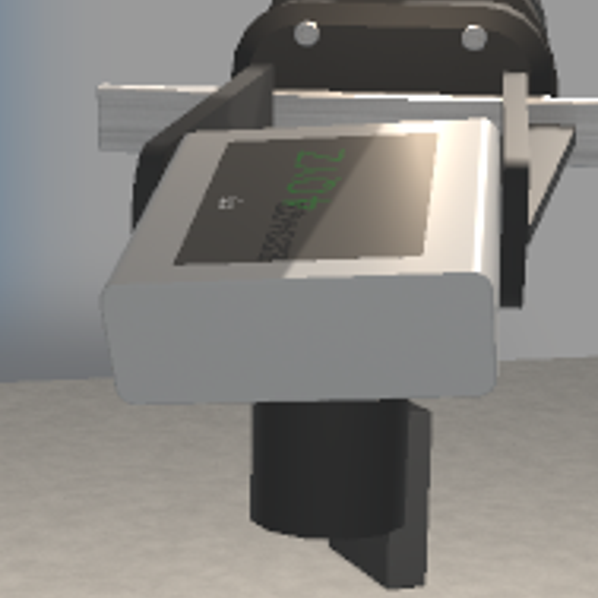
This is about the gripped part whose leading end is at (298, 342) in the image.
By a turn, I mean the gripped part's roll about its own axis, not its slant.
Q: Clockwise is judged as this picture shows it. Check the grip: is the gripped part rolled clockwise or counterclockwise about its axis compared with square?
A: Counterclockwise
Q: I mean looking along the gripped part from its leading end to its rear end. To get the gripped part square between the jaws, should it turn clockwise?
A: Yes
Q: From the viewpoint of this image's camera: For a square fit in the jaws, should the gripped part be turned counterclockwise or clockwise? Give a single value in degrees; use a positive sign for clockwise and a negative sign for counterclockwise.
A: 5
